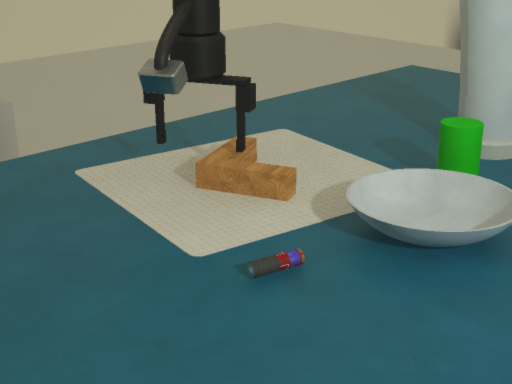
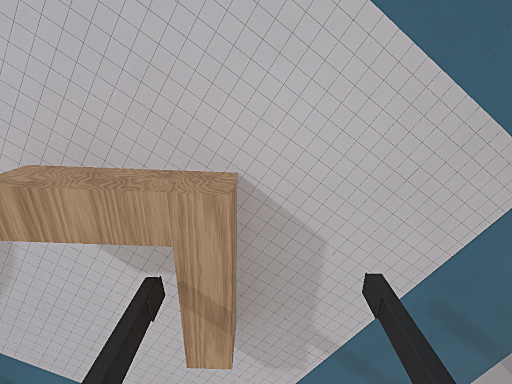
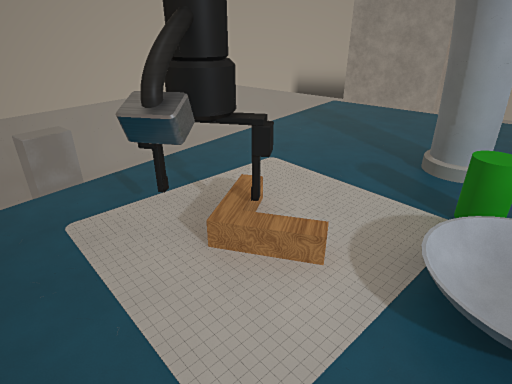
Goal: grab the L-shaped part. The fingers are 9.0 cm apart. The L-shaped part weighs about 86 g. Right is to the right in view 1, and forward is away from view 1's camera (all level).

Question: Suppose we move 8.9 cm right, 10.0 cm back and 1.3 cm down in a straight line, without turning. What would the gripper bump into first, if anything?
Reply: The L-shaped part
